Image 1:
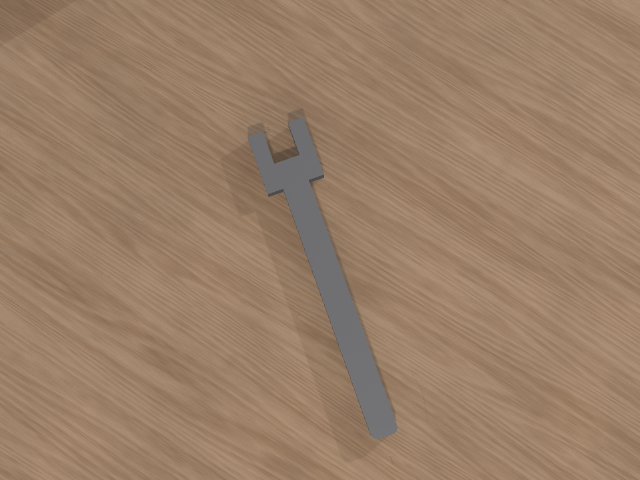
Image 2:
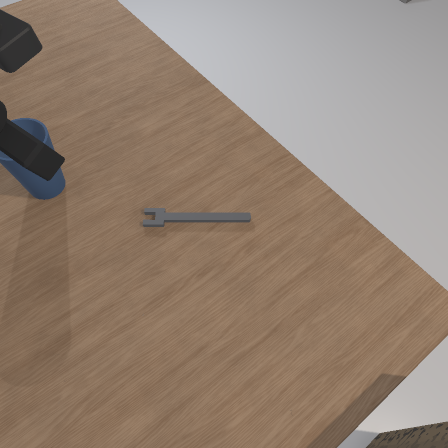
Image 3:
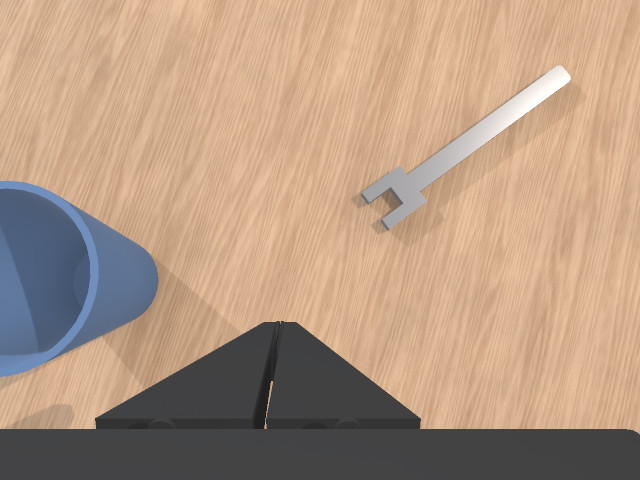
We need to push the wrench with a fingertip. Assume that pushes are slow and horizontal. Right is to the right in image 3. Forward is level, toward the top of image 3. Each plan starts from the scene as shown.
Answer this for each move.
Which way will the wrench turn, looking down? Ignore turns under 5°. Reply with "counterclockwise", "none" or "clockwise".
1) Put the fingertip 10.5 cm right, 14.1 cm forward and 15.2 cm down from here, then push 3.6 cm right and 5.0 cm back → clockwise
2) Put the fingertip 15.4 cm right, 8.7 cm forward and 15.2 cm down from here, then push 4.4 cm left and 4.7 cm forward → counterclockwise
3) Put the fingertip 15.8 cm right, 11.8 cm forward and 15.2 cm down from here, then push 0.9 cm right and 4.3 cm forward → counterclockwise
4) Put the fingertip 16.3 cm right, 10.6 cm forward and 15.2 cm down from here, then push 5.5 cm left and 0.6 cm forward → none
